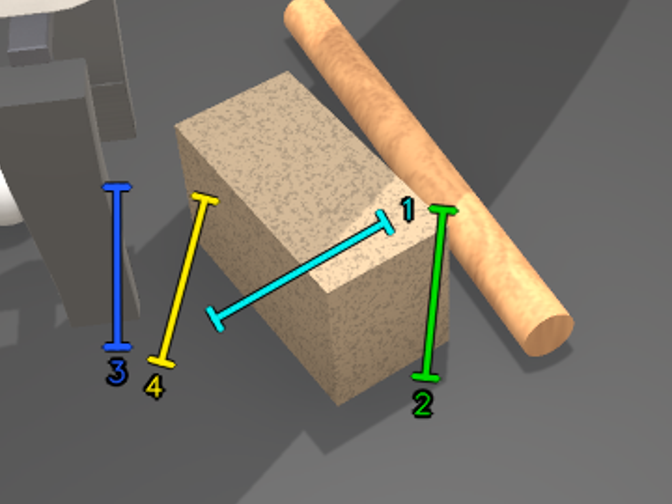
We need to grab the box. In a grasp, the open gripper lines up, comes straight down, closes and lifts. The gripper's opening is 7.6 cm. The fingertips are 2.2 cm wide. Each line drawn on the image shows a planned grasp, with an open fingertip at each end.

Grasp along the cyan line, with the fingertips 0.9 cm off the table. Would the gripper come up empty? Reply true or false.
false
